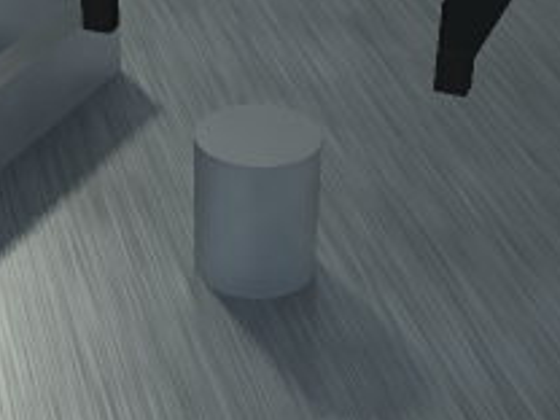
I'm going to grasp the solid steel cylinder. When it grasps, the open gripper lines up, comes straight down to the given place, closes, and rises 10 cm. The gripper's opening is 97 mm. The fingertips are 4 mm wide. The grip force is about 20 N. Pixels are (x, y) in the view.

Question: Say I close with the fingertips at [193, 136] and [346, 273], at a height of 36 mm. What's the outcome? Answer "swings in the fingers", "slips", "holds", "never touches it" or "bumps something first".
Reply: holds
